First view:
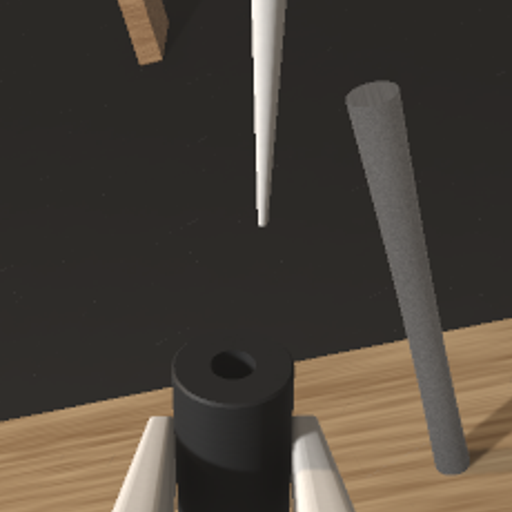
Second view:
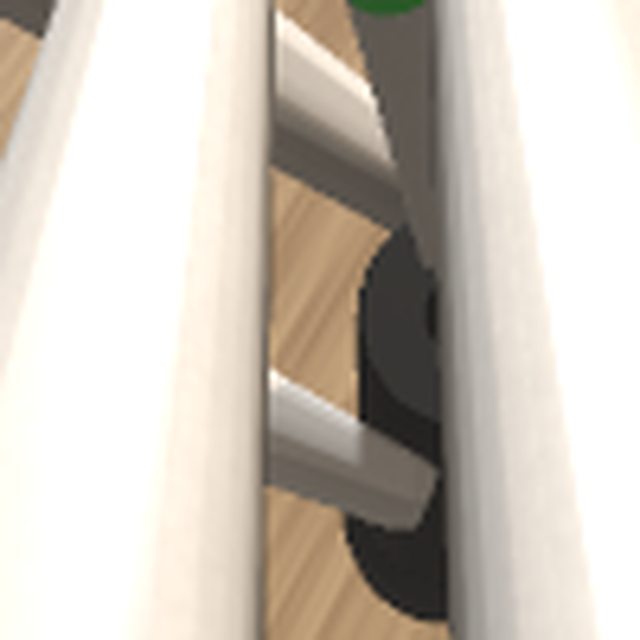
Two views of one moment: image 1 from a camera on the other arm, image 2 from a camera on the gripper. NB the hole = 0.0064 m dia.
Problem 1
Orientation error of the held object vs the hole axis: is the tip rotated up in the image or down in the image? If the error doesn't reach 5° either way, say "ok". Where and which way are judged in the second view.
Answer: ok
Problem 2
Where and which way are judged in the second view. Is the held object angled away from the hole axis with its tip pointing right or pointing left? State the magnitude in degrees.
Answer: 3.5° right
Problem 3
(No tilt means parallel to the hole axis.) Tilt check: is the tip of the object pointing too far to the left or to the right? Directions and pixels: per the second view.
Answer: right
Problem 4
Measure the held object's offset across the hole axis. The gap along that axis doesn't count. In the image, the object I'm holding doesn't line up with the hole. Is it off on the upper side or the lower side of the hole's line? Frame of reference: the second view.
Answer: lower
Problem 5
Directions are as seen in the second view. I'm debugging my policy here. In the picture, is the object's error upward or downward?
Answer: Downward
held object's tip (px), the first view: (262,223)
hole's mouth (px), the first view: (233,364)
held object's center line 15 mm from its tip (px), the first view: (265,119)
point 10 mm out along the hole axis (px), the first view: (232,306)
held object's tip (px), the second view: (429,259)
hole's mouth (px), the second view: (465,314)
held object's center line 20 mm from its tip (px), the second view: (416,166)
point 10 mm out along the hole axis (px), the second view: (468,278)
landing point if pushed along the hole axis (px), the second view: (424,349)
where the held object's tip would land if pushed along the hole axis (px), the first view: (260,372)
